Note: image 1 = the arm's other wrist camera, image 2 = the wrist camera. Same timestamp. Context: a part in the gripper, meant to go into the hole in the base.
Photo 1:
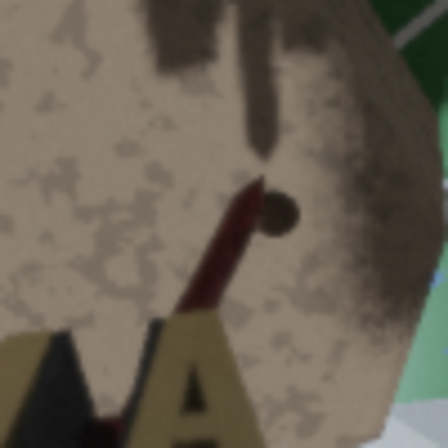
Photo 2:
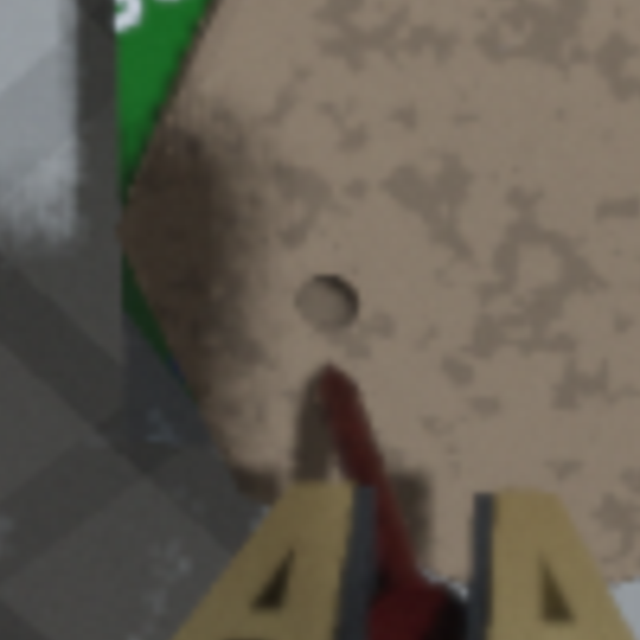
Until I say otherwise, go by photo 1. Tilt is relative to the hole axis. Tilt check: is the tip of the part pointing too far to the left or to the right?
right
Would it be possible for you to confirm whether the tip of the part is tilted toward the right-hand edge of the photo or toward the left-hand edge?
It is tilted toward the right-hand edge.
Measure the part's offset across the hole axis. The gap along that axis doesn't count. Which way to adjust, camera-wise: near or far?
Far.
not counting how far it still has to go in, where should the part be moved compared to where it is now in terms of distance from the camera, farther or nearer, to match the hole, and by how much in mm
farther, 5 mm
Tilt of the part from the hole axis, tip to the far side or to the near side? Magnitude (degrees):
10 deg to the near side
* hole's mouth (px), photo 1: (274, 214)
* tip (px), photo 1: (262, 177)
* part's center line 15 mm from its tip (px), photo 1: (219, 263)
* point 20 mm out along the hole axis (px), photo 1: (260, 310)
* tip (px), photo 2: (328, 364)
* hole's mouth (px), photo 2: (327, 302)
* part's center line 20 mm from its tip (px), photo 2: (365, 477)
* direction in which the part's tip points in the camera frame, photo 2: [-0.16, -0.46, 0.87]
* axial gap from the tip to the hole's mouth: 2 mm
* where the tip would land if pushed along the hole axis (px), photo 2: (330, 354)
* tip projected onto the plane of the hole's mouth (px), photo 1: (263, 170)
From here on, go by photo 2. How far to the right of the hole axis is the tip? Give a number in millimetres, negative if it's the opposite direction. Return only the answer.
+1
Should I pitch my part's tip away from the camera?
No.
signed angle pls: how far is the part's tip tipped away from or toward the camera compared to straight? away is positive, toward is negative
+8°
